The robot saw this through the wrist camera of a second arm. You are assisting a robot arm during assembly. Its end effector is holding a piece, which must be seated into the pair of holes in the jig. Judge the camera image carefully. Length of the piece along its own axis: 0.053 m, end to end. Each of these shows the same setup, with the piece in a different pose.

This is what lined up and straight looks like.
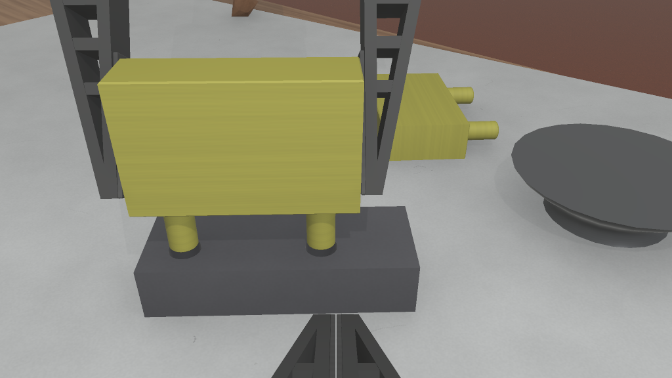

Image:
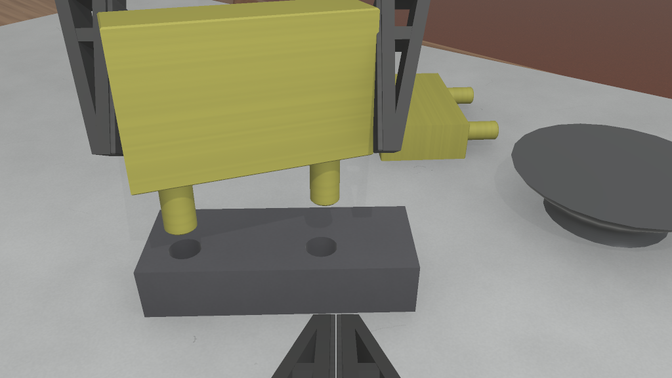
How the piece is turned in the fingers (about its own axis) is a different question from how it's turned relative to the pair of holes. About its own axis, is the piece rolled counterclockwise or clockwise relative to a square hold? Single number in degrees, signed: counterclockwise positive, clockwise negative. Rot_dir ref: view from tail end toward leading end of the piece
21
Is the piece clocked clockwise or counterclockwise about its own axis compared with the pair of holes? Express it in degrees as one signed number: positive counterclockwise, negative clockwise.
21
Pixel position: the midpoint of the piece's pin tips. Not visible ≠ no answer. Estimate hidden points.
[256, 213]

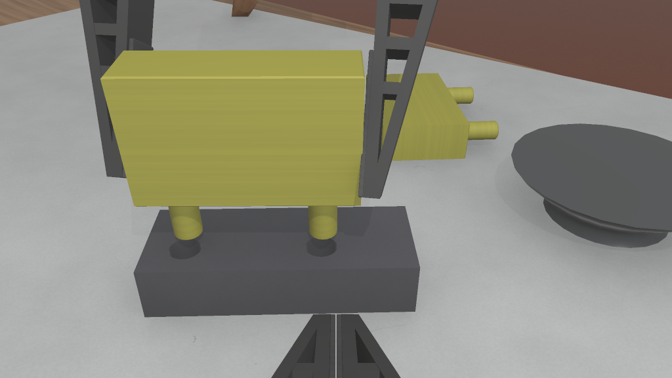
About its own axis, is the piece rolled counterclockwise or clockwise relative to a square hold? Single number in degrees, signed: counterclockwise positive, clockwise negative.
9
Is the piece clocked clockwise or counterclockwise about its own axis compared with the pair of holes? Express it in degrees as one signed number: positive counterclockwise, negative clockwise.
-1
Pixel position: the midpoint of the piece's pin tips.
[256, 232]

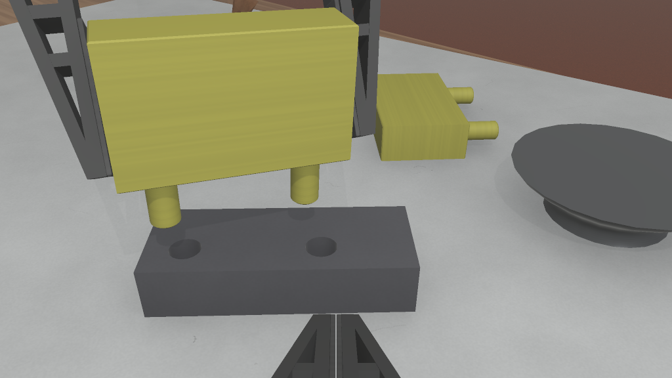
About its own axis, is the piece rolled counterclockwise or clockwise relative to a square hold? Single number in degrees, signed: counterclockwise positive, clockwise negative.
1
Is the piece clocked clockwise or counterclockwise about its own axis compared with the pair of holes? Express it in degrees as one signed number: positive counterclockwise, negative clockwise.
18
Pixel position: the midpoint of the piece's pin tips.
[238, 209]

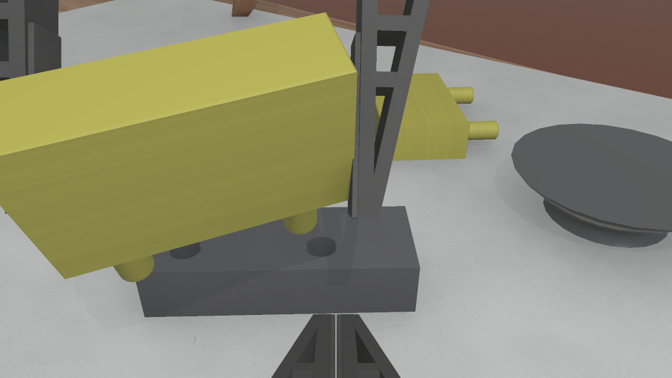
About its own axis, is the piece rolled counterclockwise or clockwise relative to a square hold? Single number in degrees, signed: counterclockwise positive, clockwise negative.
18
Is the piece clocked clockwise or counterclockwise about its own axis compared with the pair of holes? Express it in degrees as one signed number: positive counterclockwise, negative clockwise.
17
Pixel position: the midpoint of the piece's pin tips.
[221, 243]

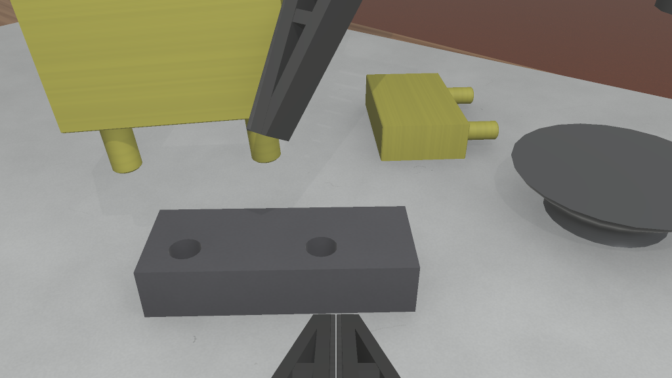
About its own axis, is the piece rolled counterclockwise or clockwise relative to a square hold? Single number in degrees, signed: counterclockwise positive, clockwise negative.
29
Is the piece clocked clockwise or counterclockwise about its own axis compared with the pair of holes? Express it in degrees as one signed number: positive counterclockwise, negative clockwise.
-1
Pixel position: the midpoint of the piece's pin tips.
[197, 162]

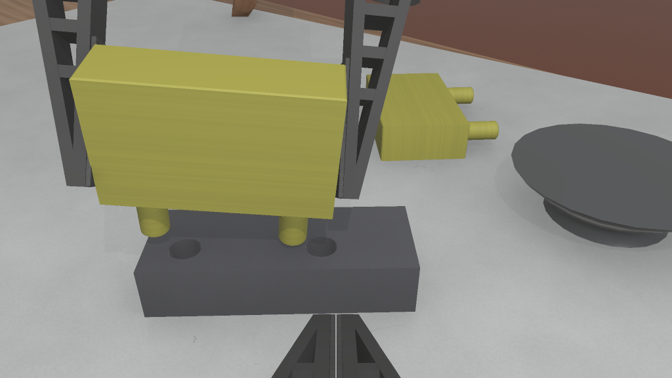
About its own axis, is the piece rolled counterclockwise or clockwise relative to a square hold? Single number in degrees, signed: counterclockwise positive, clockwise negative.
-5
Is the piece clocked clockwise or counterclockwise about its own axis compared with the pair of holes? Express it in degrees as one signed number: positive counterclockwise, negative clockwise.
-1
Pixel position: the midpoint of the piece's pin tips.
[224, 232]
